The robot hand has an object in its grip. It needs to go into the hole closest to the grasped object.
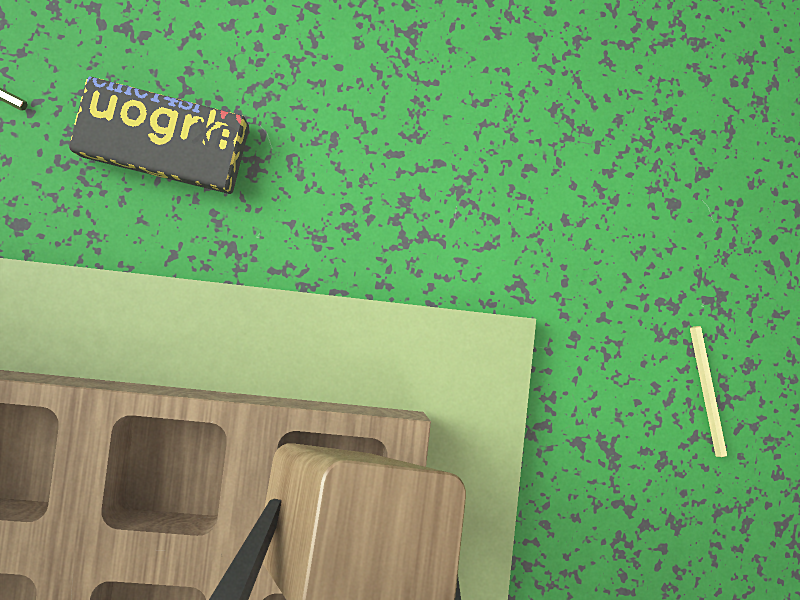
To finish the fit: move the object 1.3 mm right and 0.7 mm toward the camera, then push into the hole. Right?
No. Swing the object's back end 16.2° left and 10.2° away from the camera, pivoting on its tip. Turn it 4.0° counterclockwise, as seen from its back end. Then make that move, and guide it straight in.
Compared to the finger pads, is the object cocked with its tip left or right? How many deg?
left, 21.4°
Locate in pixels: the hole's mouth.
(328,489)
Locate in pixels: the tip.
(322,506)
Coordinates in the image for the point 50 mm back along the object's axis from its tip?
(378,542)
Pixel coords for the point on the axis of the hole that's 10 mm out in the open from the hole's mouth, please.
(327,499)
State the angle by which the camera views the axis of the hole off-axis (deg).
16.3°
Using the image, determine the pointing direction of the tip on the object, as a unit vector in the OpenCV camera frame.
[-0.38, 0.16, 0.91]
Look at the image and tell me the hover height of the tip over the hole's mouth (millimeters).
15.4 mm
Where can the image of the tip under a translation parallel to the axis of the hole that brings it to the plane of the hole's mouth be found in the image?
(324,491)
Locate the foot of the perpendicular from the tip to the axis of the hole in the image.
(326,504)
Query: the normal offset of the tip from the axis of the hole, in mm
1.5 mm
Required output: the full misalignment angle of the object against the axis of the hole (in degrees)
19.1°
